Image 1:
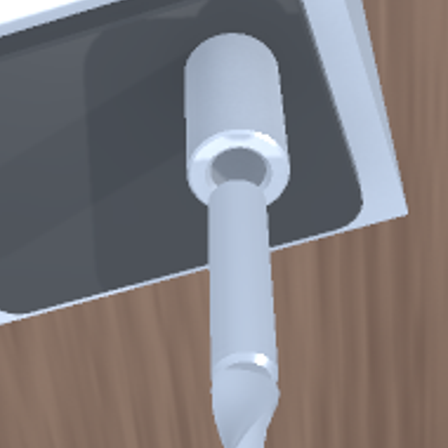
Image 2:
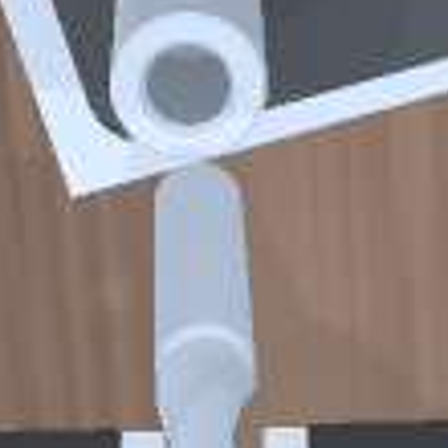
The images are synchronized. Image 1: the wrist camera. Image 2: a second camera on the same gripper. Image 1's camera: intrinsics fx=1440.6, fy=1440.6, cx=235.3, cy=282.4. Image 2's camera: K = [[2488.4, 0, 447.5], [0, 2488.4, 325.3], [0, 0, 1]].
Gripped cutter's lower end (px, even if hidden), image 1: [237, 200]
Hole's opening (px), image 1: [238, 174]
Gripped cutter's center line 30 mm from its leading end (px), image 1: [245, 383]
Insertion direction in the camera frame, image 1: [-0.04, -0.64, 0.77]
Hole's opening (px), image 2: [189, 88]
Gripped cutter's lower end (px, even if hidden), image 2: [197, 199]
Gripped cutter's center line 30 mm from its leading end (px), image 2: [206, 374]
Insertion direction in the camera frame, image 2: [-0.09, -0.43, 0.90]
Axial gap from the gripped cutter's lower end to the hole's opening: 11.6 mm
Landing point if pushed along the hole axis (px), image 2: [197, 143]
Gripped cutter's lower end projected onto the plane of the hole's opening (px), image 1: [233, 142]

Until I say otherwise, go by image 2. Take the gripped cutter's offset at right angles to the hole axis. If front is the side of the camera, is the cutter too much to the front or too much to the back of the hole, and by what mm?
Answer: Too much to the back, 4.7 mm.

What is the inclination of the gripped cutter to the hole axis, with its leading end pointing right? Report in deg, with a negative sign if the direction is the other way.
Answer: -1

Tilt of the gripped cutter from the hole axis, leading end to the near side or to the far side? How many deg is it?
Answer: 0 degrees
